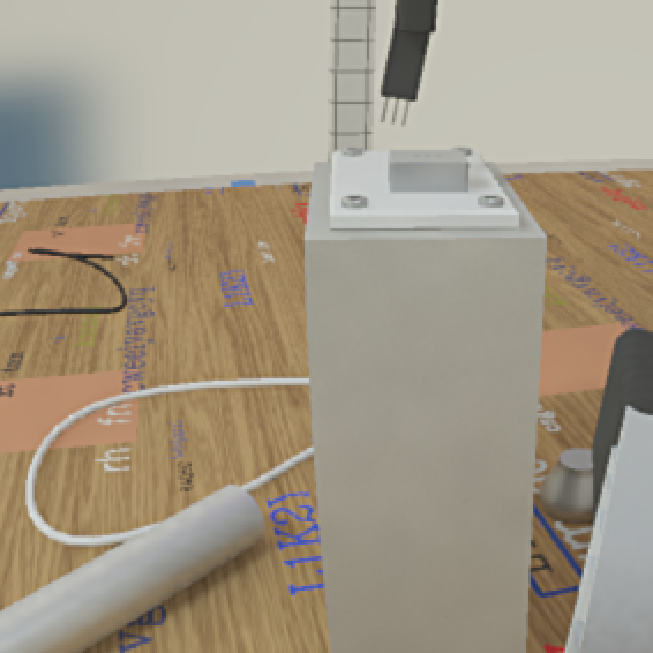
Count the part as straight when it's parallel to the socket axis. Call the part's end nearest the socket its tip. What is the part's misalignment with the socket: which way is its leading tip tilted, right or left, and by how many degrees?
Left, 9.6 degrees
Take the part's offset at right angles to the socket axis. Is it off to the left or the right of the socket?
left
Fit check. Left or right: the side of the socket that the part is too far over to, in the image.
Left
